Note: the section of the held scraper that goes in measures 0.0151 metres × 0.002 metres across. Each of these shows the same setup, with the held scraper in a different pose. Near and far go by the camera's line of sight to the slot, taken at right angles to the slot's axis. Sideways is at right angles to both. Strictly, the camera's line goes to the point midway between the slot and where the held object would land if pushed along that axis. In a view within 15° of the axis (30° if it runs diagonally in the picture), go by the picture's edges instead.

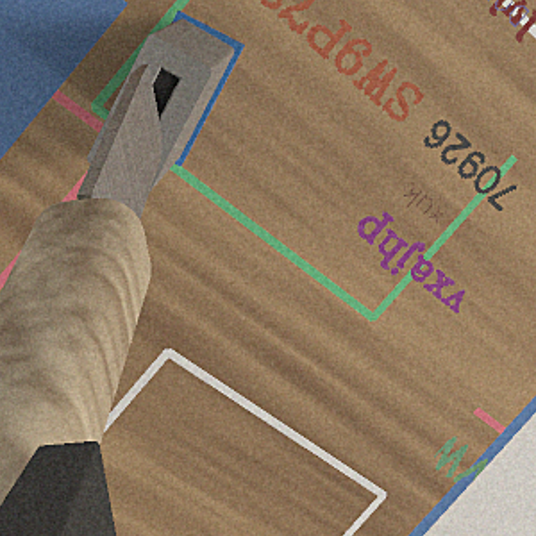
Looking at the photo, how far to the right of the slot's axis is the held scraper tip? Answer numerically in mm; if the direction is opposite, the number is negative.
1.9
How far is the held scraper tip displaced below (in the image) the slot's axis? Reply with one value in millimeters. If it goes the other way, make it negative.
-3.2
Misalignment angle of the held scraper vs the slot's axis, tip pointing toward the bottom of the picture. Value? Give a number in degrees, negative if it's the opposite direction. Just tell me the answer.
-12
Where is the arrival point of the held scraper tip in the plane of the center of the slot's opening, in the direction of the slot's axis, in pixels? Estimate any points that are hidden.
(158, 96)
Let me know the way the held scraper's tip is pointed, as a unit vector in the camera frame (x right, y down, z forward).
[-0.06, -0.52, 0.85]
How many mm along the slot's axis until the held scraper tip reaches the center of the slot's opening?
Can't tell exactly when looking along the axis: about 0 to 23 mm. A look from the side would settle it.

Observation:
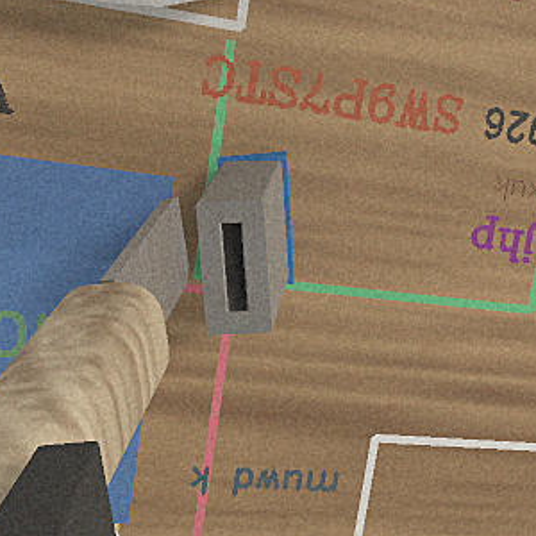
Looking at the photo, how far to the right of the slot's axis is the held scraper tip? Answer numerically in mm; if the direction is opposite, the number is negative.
-11.3
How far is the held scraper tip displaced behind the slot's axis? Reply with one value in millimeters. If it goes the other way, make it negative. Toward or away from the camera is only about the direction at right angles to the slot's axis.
-3.5
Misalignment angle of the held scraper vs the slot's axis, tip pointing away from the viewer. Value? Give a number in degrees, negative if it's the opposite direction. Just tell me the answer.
0
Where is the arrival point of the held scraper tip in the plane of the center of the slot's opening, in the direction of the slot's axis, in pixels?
(187, 221)
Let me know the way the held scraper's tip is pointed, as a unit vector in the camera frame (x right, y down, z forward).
[-0.04, -0.36, 0.93]
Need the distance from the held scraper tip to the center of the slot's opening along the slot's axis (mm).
8.5

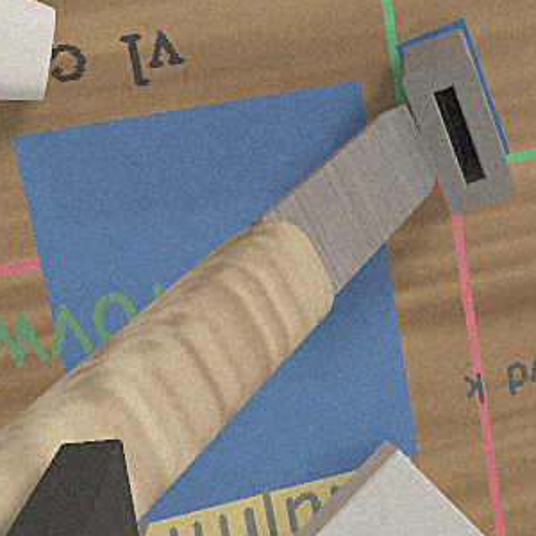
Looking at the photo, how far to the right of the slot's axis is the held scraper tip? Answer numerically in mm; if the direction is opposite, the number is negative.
-6.8
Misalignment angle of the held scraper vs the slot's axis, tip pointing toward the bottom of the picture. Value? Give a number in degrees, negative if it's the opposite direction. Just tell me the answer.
-7
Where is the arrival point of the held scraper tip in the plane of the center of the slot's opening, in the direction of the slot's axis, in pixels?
(420, 136)
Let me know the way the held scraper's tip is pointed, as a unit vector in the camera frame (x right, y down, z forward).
[0.27, -0.47, 0.84]
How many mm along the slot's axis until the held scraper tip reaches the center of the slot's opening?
Can't tell exactly when looking along the axis: about 0 to 18 mm. A look from the side would settle it.

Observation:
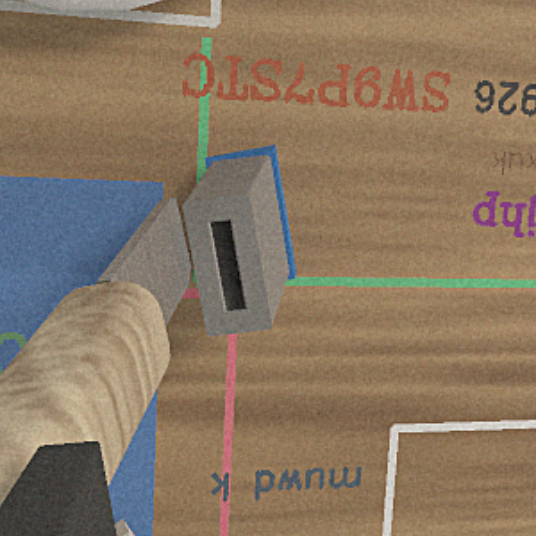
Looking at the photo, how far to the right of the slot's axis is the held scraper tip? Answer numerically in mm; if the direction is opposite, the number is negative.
-10.1
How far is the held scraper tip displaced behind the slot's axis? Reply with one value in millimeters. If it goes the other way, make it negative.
-2.3
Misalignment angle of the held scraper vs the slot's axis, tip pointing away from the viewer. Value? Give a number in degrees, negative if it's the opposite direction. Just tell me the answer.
0
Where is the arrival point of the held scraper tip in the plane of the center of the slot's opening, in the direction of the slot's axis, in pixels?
(183, 227)
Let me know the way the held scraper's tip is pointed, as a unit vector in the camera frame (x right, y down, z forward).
[-0.04, -0.36, 0.93]
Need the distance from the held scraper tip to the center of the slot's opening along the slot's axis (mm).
3.6

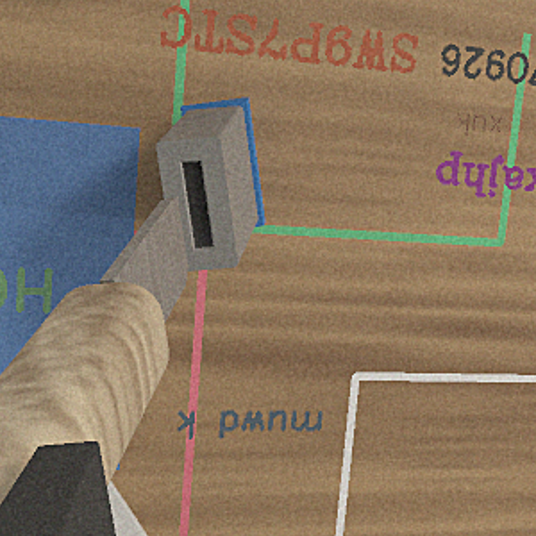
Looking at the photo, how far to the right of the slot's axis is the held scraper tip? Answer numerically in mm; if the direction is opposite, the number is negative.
0.0
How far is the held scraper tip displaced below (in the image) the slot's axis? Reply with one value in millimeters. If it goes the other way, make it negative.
0.0
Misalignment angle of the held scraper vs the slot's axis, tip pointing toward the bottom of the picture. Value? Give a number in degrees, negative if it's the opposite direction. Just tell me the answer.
0
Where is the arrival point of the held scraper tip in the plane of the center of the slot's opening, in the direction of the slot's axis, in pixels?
(197, 205)
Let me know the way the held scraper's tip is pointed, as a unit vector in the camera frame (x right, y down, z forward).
[-0.05, -0.36, 0.93]
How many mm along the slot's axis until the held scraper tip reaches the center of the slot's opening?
Can't tell exactly when looking along the axis: about 10 to 40 mm. A look from the side would settle it.

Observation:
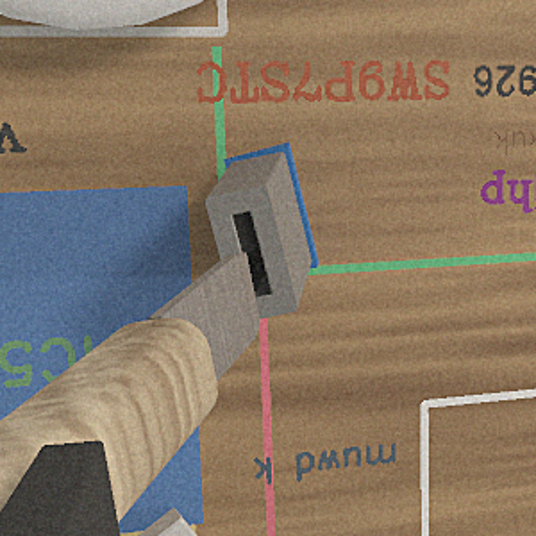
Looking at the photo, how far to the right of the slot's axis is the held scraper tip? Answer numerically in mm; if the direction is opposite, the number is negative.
2.2
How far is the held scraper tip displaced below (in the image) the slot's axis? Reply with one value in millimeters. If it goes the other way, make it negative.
0.5
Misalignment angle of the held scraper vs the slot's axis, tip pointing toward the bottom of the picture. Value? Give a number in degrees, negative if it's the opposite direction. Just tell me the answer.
4
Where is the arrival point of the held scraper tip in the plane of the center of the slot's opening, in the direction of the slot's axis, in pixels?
(263, 258)
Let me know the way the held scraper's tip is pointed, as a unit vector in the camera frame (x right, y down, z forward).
[0.04, -0.29, 0.96]
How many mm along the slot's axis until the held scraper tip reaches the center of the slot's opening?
Can't tell exactly when looking along the axis: about 10 to 41 mm. A look from the side would settle it.

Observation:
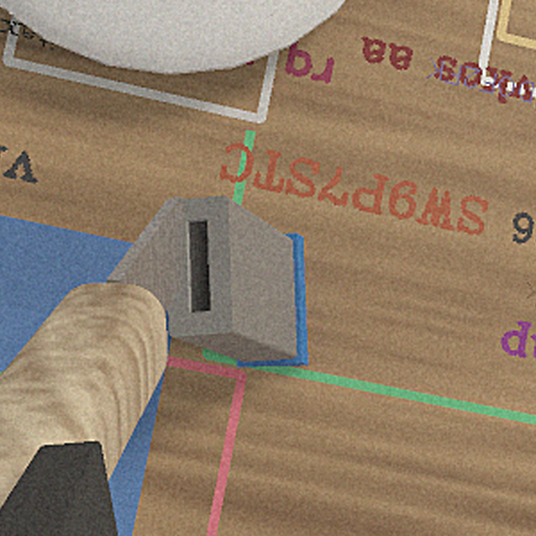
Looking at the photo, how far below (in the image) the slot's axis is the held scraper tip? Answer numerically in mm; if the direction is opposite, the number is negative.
-3.9
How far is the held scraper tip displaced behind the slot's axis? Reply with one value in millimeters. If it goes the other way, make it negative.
2.3
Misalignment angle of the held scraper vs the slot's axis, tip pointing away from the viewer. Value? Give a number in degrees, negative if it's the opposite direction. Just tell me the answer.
23
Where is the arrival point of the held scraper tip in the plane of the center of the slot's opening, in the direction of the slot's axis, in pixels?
(197, 241)
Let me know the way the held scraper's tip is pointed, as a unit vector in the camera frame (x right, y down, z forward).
[-0.04, -0.36, 0.93]
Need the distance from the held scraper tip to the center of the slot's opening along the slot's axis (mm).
8.3
